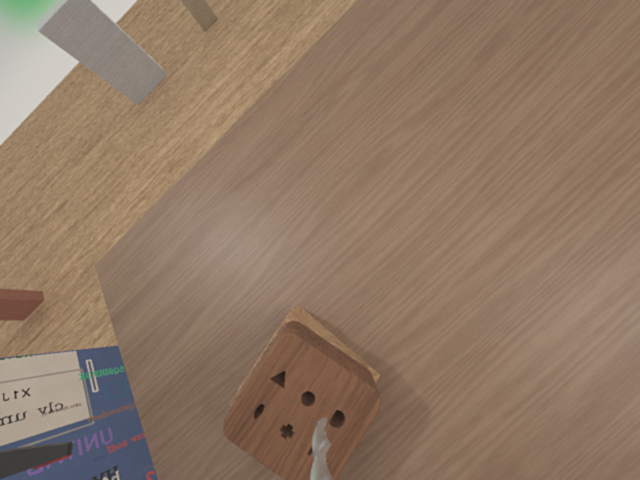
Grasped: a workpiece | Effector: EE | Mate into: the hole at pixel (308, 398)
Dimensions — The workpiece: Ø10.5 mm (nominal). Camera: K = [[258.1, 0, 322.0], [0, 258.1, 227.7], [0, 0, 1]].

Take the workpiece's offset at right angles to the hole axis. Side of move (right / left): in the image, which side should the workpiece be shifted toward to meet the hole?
Left
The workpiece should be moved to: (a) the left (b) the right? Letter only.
a
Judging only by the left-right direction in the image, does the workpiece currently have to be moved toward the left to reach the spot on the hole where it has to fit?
Yes
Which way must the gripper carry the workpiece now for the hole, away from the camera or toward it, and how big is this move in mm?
Away from the camera, 17.9 mm.
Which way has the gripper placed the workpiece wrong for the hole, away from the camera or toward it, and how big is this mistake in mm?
Toward the camera, 17.9 mm.
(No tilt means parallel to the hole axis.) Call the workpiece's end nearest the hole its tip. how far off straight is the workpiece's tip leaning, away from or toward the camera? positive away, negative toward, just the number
+6°
